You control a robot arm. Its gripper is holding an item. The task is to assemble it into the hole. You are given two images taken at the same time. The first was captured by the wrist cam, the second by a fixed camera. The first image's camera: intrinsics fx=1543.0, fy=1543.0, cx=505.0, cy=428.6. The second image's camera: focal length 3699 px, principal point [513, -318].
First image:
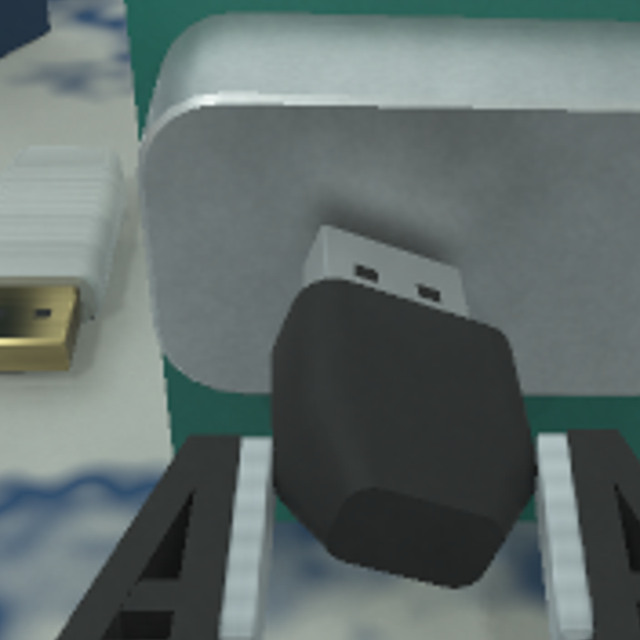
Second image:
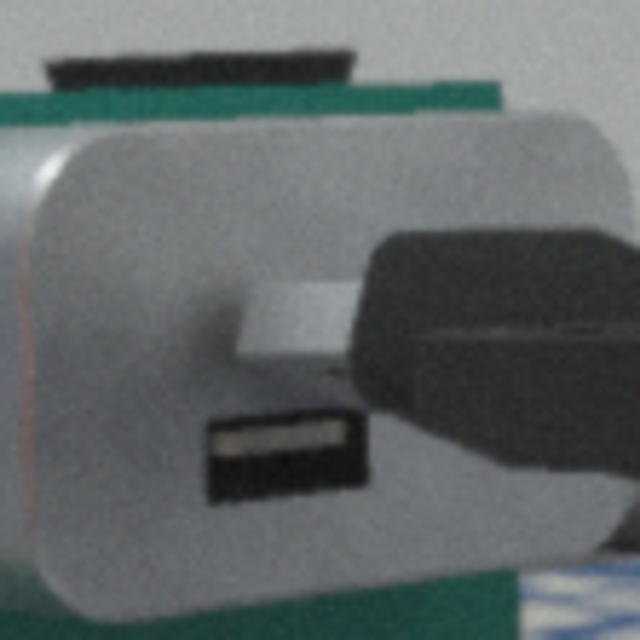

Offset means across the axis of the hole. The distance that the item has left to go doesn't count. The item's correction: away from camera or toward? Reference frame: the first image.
Away from the camera.
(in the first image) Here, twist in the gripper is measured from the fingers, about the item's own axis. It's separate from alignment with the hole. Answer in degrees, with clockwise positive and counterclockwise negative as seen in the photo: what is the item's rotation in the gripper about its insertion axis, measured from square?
+23°
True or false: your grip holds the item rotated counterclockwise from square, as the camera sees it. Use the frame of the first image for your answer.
False
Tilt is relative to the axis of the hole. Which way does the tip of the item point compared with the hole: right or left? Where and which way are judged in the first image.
Left
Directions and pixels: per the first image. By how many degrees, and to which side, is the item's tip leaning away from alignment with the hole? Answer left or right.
4 degrees, left
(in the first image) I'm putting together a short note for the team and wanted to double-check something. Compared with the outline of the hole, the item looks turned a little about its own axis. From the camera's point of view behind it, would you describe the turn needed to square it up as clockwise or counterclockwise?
Counterclockwise
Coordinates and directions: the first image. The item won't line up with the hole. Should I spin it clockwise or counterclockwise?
Spin it 22° counterclockwise.
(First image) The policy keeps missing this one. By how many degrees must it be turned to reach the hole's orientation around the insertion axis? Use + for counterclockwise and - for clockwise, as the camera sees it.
22°
